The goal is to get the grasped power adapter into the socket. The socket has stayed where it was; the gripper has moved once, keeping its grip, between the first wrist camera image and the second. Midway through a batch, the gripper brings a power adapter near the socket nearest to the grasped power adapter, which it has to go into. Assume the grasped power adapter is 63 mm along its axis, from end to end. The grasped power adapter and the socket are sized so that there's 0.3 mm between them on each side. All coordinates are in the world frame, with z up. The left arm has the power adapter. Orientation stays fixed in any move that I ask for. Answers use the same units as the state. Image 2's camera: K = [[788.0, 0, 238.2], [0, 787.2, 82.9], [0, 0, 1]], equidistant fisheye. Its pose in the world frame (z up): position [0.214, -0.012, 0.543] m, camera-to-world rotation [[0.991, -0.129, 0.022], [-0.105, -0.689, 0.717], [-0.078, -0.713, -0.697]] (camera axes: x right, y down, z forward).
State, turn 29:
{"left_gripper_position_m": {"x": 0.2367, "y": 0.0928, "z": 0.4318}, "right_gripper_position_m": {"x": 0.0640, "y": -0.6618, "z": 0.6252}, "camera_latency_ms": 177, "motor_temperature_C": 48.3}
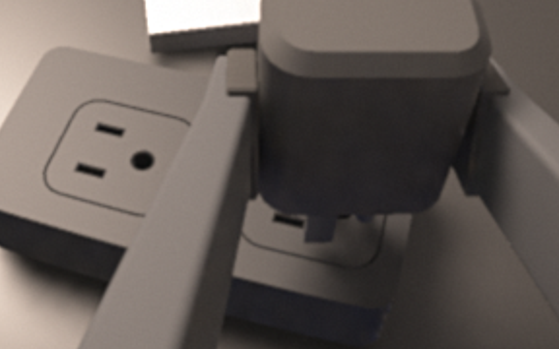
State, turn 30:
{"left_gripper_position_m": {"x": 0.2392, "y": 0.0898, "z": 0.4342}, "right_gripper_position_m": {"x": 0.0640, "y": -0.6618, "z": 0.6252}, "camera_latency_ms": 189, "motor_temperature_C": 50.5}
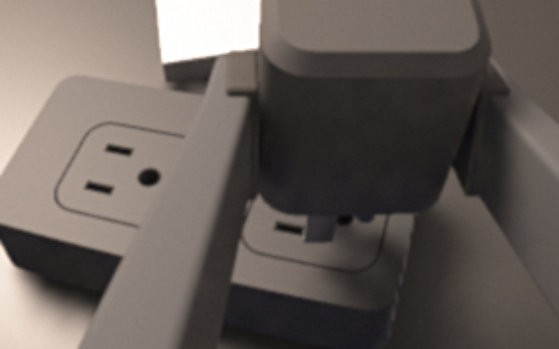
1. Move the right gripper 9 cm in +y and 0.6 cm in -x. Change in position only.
{"x": -0.0060, "y": 0.0900, "z": 0.0000}
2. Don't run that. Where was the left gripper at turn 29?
{"x": 0.2367, "y": 0.0928, "z": 0.4318}
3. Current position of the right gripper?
{"x": 0.0640, "y": -0.6618, "z": 0.6252}
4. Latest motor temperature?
50.5 C
